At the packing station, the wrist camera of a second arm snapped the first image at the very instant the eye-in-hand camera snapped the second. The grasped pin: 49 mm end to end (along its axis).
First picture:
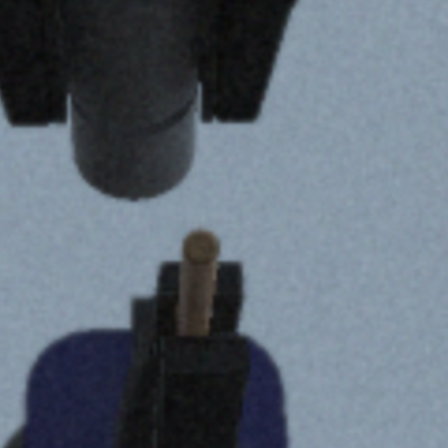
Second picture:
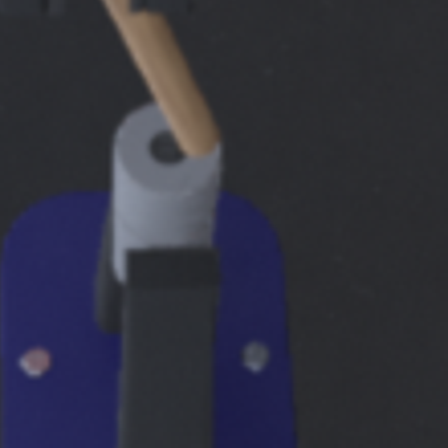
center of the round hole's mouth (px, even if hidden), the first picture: (134,150)
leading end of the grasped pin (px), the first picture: (201,245)
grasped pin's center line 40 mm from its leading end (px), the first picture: (193,320)
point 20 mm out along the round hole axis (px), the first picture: (135,244)
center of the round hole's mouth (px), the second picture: (169,147)
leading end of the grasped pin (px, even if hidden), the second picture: (201,141)
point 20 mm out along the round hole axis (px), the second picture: (175,64)
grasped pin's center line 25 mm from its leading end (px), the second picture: (146,31)
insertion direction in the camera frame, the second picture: [-0.03, 0.46, 0.89]
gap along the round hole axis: 15.8 mm
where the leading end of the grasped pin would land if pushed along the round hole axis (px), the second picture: (194,203)
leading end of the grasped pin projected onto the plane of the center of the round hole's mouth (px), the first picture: (205,170)
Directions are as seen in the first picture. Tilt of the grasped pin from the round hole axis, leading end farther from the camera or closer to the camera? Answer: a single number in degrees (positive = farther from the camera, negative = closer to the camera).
-15.0
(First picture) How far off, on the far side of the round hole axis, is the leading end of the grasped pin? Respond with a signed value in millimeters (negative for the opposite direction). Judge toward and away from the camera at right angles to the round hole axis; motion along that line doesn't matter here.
-2.4
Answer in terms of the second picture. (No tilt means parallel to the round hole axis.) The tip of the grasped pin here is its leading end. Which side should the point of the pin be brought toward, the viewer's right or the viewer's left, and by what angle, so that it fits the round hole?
The viewer's left, 14.8°
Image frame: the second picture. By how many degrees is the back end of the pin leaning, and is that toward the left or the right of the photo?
14.8°, toward the left.
